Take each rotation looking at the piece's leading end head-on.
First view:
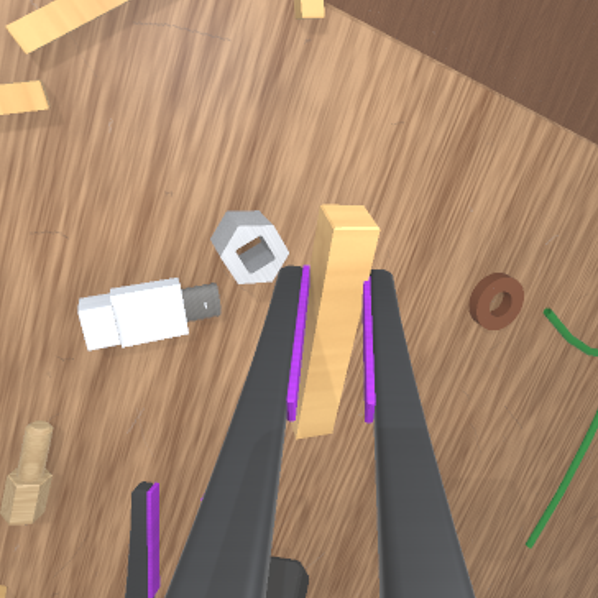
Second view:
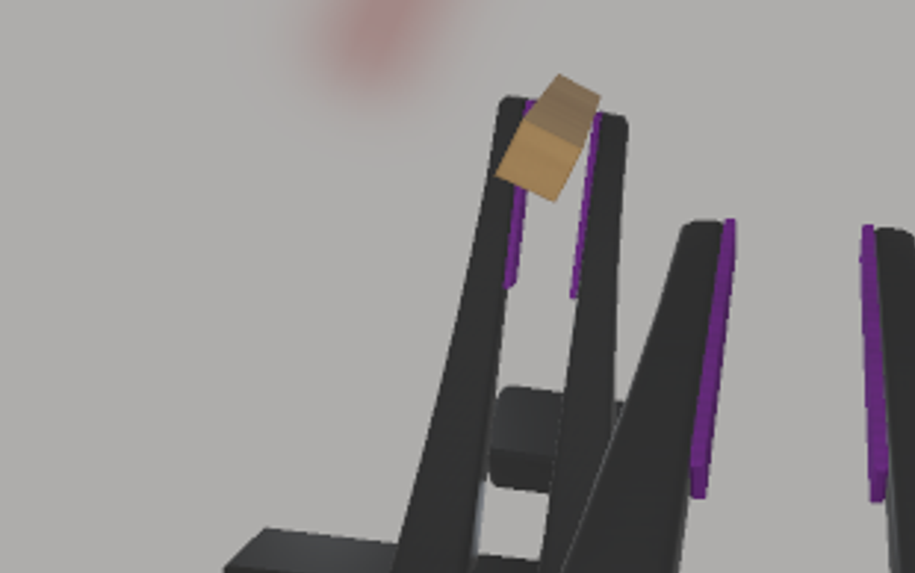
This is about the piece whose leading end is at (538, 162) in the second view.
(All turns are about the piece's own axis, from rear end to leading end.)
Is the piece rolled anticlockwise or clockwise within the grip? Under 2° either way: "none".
clockwise
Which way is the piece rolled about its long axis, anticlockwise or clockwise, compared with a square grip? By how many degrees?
clockwise, 18.6°
